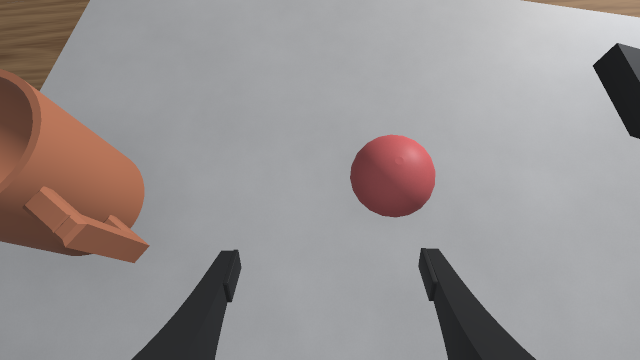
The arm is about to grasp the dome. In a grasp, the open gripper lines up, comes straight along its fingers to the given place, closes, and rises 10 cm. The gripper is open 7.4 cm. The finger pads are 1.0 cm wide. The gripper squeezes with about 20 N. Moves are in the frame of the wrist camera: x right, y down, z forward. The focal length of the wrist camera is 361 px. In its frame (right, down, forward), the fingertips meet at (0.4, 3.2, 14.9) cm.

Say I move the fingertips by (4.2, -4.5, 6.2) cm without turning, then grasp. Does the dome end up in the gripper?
No

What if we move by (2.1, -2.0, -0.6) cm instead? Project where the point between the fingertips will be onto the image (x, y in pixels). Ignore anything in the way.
(381, 210)

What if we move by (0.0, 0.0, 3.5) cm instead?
(327, 242)
